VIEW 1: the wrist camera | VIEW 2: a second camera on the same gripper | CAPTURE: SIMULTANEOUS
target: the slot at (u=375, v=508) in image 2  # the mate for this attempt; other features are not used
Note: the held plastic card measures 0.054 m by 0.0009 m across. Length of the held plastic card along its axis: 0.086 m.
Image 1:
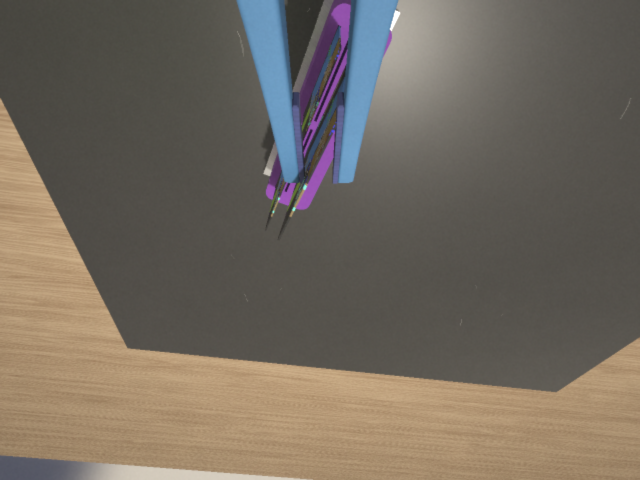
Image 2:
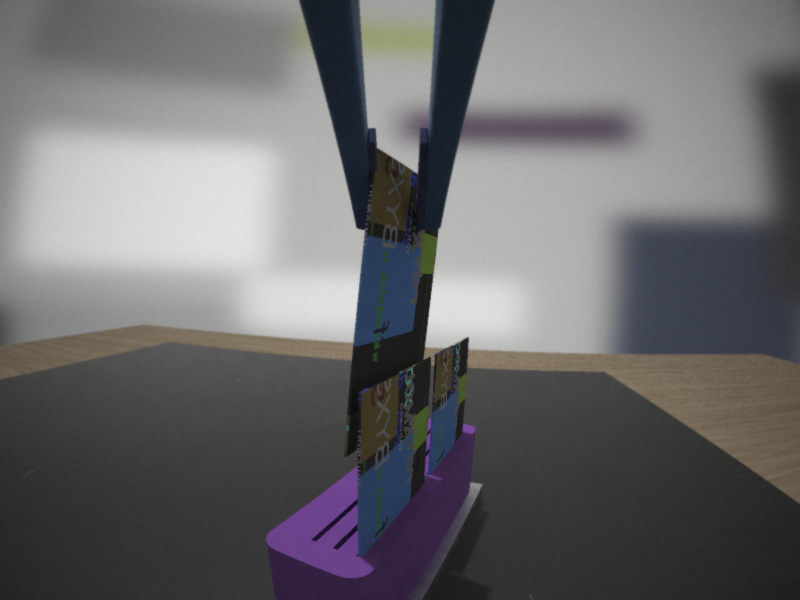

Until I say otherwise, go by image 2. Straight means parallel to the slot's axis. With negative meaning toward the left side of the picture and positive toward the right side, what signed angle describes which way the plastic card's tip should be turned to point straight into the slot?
+4°
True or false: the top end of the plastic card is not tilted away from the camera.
True
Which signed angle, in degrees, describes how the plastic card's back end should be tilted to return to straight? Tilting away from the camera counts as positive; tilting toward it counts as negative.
+2°
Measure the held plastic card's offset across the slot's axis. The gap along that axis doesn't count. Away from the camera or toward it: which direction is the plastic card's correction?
Toward the camera.
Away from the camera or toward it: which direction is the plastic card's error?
Away from the camera.
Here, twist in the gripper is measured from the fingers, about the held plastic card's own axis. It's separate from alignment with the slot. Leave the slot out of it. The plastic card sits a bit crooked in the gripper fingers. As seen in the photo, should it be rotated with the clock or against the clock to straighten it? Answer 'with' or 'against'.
against
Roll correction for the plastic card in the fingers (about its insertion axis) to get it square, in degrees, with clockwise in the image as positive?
-24°
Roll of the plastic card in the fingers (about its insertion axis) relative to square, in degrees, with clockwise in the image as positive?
24°
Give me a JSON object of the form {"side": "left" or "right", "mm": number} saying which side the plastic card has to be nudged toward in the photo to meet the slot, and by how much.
{"side": "left", "mm": 3.1}
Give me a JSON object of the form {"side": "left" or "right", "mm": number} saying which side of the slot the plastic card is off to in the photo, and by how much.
{"side": "right", "mm": 3.1}
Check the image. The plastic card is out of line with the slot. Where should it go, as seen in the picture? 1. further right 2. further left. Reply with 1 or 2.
2
